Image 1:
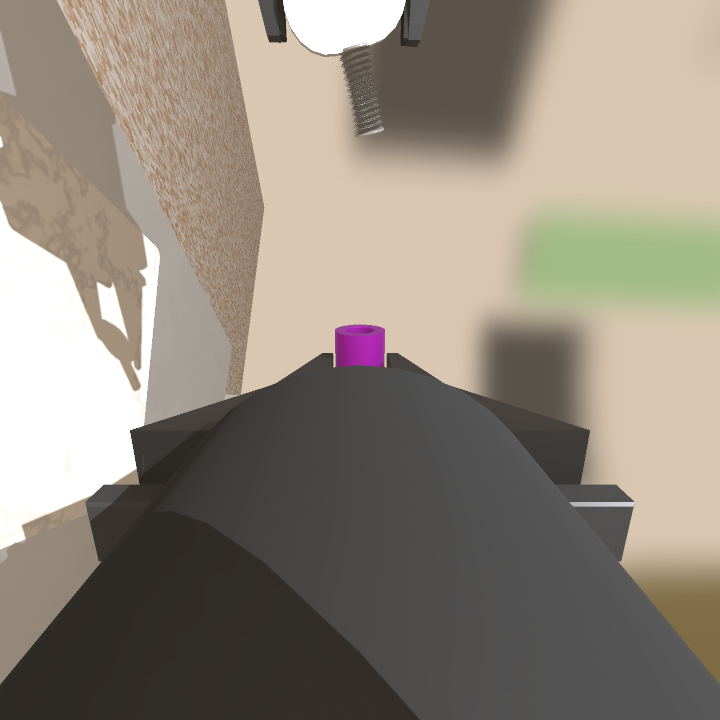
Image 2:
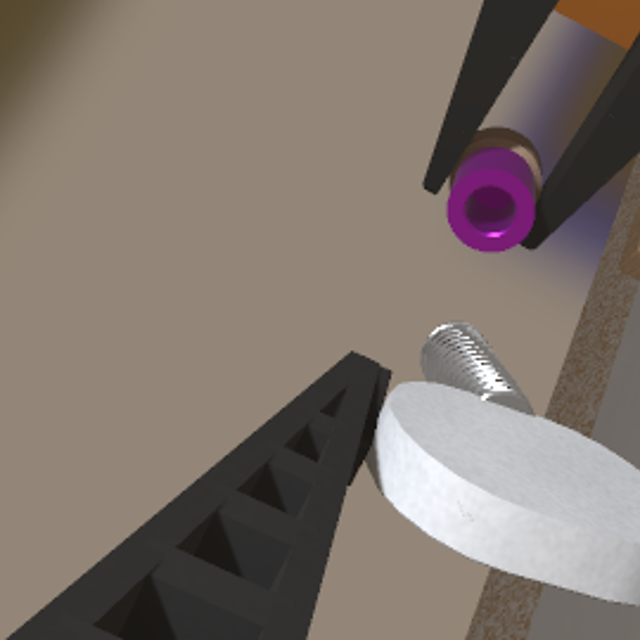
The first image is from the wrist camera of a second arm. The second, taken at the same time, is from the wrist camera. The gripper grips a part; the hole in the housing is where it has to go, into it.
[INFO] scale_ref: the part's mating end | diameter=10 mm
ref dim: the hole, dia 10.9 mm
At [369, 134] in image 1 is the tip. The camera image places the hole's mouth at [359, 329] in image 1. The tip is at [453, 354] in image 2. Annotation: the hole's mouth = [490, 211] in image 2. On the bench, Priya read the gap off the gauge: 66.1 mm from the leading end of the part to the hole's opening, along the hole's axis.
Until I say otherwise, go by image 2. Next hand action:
Swing the part's rear end 18 deg to the left and 10 deg further from the camera, pivoting on its tip. Move the part 2.0 mm to the right and 3.5 mm further from the camera. Then slide it straight in.
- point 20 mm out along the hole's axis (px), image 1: [359, 276]
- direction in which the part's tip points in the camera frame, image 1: [0.22, 0.82, 0.53]
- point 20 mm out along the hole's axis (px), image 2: [484, 248]
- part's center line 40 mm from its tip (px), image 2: [546, 517]
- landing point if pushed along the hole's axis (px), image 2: [484, 194]
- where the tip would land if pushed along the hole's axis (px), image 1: [368, 331]
